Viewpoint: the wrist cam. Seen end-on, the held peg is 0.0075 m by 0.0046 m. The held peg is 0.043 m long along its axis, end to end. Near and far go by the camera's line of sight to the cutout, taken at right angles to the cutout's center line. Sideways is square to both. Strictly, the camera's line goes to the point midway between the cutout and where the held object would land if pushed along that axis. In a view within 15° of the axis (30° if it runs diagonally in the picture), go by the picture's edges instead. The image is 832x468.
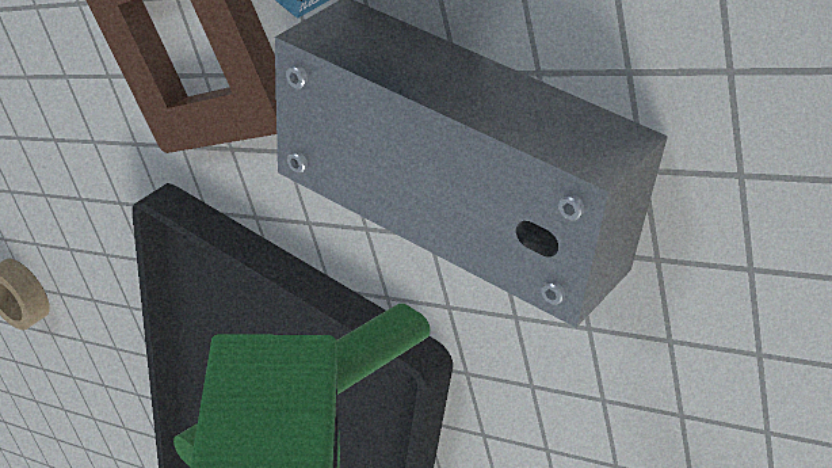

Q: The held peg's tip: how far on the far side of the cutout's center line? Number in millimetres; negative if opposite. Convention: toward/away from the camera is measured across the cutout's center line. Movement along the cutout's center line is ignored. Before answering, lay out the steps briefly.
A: Tip at (412, 320), cutout at (536, 238)
Gap along the axis ≈ 30.0 mm
Pushed straight in, it lands at (515, 228)
Its miss has a component of 9.1 px to the far side
Scale that way ≈ 4.22 px/mm
Offset = 9.1 / 4.22 = 2.2 mm
Answer: 2.2
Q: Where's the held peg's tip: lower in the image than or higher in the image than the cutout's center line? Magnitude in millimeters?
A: higher, 3.8 mm
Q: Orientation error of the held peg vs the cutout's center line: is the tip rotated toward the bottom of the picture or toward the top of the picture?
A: down
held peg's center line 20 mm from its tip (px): (319, 378)
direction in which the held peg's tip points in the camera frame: [0.67, -0.45, 0.59]
